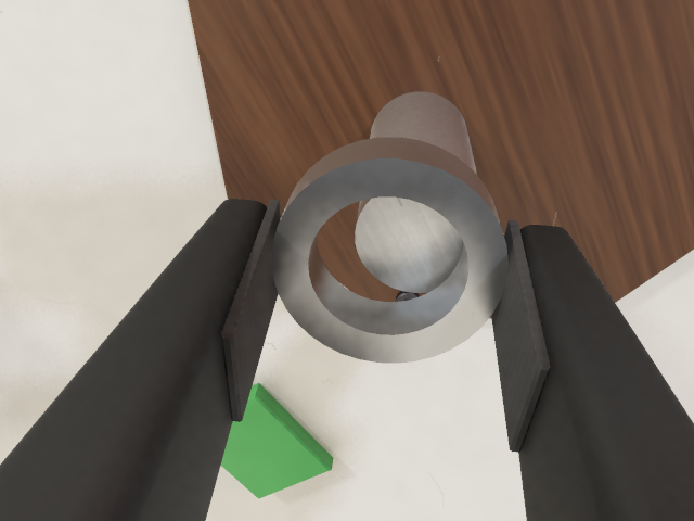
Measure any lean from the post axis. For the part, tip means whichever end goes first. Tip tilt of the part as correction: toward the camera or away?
As correction, the tip should be tilted 3° toward the camera.
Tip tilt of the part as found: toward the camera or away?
As found, the tip is tilted 3° away from the camera.
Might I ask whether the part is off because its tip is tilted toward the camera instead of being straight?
No
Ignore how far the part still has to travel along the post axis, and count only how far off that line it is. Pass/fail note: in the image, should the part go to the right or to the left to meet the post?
To the right
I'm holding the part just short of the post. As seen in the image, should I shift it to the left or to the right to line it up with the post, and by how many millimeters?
To the right, 4.6 mm
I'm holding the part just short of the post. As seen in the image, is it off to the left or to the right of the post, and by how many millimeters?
To the left, 4.6 mm
